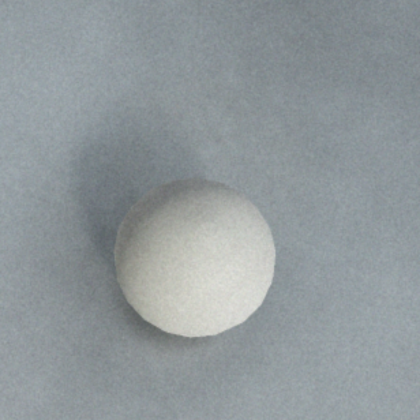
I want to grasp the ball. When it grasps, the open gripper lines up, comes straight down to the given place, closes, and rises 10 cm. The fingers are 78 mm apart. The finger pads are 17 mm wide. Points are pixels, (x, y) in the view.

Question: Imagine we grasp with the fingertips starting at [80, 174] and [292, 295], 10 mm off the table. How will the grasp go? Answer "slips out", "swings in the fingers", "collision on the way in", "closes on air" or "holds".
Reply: holds
